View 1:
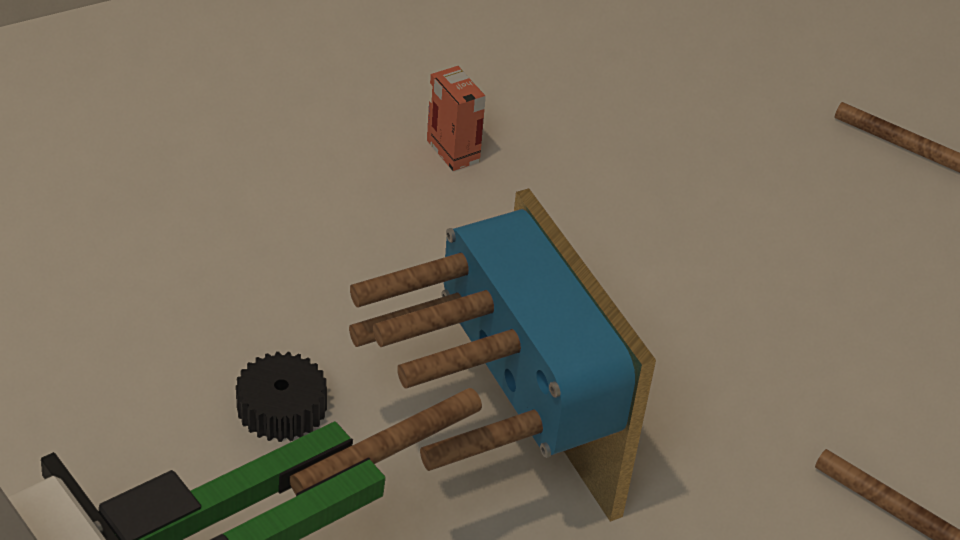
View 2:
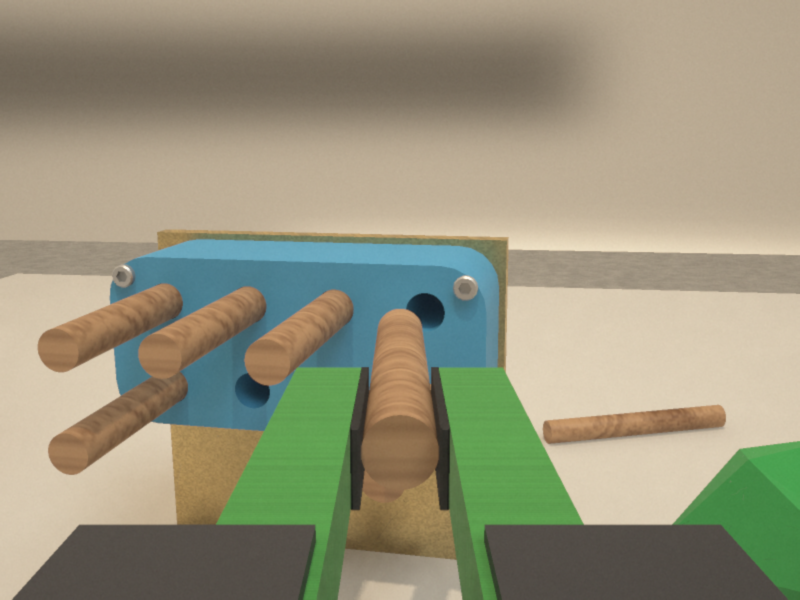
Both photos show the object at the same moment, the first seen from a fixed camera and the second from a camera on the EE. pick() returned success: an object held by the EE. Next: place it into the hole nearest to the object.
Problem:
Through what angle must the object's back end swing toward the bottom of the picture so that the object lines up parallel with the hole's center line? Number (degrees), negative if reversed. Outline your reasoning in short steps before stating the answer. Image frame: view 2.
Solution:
Tip at (400, 330)
50 mm back along its center line: (400, 385)
If it were straight, that would be at (340, 401)
The difference has a component of 17.8 px toward the top of the picture
At about 5.52 px/mm, that's 17.8 / 5.52 = 3.2 mm
Its back end leans asin(3.2 / 50) = 4° that way, so its tip points toward the bottom of the picture
Answer: 4
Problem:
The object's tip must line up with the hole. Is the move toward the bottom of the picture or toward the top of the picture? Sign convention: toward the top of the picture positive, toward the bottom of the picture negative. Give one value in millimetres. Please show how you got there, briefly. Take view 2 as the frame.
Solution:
Tip at (400, 330), hole at (425, 312)
Gap along the axis ≈ 31.5 mm
Pushed straight in, it lands at (424, 301)
Its miss has a component of 10.9 px toward the top of the picture
Scale that way ≈ 3.68 px/mm
Offset = 10.9 / 3.68 = 3.0 mm
Answer: -3.0
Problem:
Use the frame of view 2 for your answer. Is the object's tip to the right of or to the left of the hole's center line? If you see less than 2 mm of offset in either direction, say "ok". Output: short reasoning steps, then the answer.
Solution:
Tip at (400, 330), hole at (425, 312)
Gap along the axis ≈ 31.5 mm
Pushed straight in, it lands at (424, 301)
Its miss has a component of 0.8 px to the left
Scale that way ≈ 3.72 px/mm
Offset = 0.8 / 3.72 = 0.2 mm
Answer: ok
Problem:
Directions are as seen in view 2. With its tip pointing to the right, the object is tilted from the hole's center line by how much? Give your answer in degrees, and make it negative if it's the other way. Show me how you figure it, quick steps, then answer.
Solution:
Tip at (400, 330)
50 mm back along its center line: (400, 385)
If it were straight, that would be at (340, 401)
The difference has a component of 58.0 px to the right
At about 5.65 px/mm, that's 58.0 / 5.65 = 10.3 mm
Its back end leans asin(10.3 / 50) = 12° that way, so its tip points to the left
Answer: -12
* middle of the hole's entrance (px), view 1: (542, 382)
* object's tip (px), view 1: (473, 399)
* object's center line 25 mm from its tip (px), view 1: (424, 424)
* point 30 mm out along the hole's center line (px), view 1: (476, 403)
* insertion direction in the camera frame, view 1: [0.90, -0.27, 0.36]
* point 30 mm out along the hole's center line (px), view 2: (402, 341)
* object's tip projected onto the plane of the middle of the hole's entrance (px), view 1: (542, 376)
